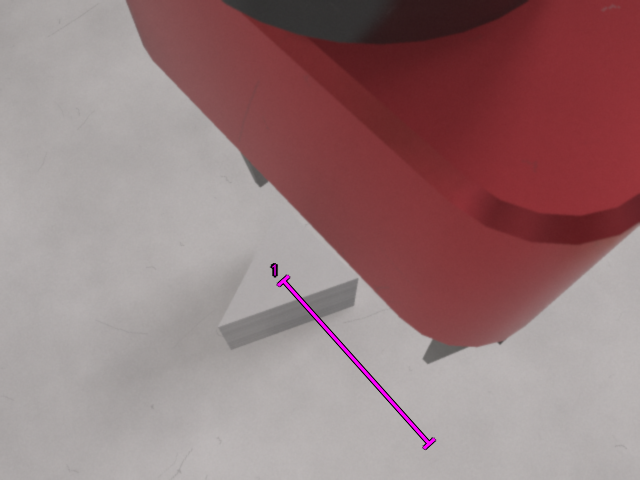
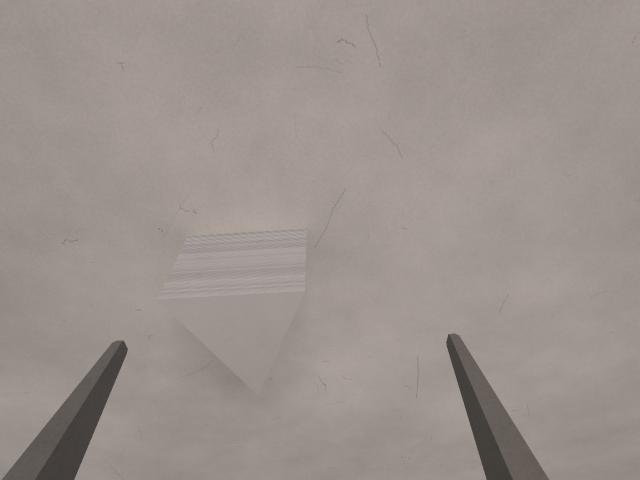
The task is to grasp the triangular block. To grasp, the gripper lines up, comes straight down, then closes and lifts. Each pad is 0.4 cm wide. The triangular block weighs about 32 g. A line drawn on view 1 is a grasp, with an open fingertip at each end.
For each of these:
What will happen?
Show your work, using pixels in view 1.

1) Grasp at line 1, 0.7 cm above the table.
Open fingertips: (283, 280) and (429, 443)
Way in: a finger hits the triangular block at (272, 256).
Answer: A finger hits the triangular block on the way in.
